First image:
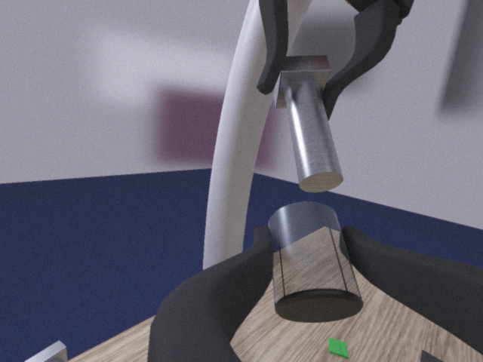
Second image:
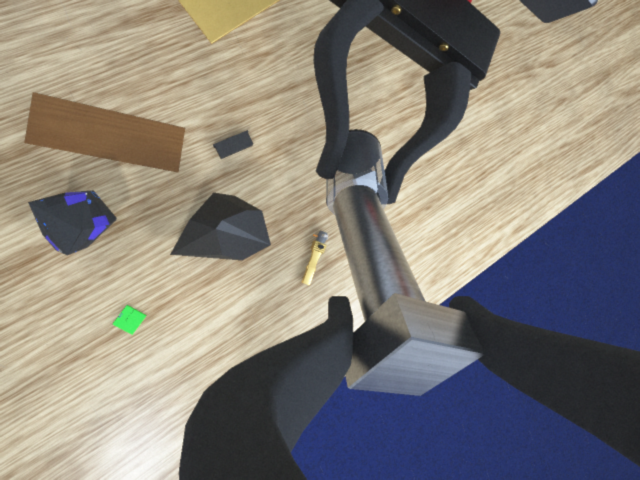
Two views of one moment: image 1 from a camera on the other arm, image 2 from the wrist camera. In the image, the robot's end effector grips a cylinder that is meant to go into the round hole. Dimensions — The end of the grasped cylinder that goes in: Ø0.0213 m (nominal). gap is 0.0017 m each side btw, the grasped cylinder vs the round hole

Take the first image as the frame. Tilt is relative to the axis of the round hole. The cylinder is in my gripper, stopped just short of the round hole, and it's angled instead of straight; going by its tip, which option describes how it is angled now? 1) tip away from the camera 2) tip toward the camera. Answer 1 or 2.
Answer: 1

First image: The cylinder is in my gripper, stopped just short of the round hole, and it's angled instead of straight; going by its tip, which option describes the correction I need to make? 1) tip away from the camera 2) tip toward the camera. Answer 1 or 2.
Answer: 2

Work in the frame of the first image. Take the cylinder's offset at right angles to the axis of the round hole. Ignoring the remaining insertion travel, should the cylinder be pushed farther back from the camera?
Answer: Yes.

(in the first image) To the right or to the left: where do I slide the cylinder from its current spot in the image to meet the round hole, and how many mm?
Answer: To the left, 13.2 mm

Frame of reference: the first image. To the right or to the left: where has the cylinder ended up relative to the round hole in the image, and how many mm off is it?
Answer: To the right, 13.2 mm

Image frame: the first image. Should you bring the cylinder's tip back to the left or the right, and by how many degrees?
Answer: The right, 2°

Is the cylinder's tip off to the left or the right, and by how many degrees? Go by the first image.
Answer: The left, 2°

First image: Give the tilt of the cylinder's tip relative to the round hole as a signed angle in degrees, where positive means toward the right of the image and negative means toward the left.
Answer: -2°
